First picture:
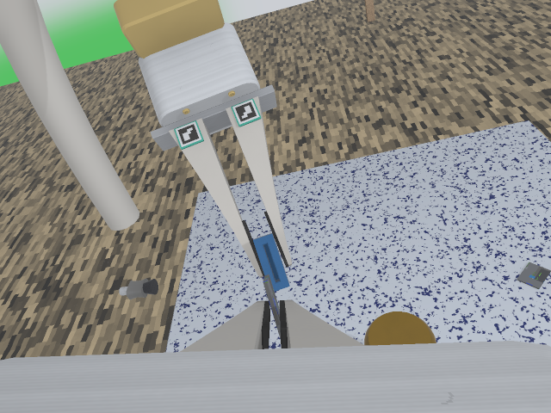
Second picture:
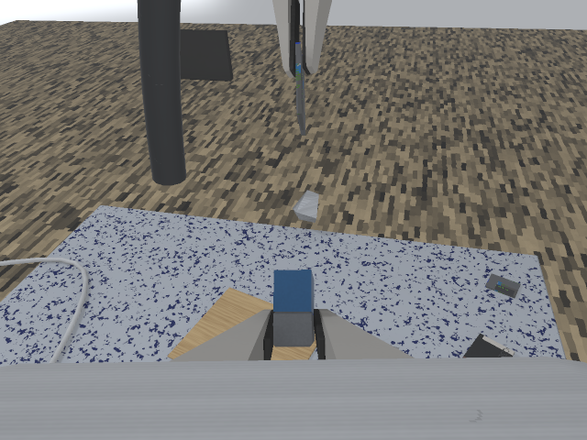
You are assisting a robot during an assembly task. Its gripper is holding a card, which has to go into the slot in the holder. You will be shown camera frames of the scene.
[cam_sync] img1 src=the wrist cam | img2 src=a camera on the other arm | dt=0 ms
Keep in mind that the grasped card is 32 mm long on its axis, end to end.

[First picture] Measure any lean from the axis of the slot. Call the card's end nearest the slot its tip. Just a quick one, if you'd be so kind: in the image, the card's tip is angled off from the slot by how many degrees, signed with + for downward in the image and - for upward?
+3°
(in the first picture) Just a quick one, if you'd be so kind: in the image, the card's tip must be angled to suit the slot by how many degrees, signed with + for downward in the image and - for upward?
-3°
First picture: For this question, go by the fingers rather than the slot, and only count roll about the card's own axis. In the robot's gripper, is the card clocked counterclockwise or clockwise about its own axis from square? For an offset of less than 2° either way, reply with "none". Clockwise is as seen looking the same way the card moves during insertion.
counterclockwise
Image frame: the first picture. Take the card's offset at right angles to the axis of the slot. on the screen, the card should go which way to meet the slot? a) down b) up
b
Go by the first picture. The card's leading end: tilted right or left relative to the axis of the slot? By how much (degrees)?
0°
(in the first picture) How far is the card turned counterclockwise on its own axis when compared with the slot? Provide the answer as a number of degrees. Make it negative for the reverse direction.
-1
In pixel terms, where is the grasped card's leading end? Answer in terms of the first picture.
(274, 299)
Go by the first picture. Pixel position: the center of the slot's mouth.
(271, 263)
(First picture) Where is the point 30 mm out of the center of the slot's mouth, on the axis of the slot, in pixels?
(270, 268)
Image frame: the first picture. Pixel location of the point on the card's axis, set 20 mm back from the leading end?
(274, 306)
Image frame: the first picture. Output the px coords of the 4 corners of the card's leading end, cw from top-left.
(264, 275), (269, 274), (284, 324), (280, 325)
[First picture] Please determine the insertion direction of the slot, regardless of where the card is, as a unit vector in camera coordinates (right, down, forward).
[-0.01, 0.04, 1.00]
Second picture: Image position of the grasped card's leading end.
(301, 125)
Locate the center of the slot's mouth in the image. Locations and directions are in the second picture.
(295, 275)
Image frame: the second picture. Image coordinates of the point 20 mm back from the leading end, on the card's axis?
(300, 82)
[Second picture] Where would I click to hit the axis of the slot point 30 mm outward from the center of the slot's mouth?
(296, 198)
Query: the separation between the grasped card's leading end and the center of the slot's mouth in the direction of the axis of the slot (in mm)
66.1
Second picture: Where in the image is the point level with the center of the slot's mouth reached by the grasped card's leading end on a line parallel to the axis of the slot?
(301, 278)
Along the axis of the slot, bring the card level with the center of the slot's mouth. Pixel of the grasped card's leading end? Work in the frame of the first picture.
(274, 280)
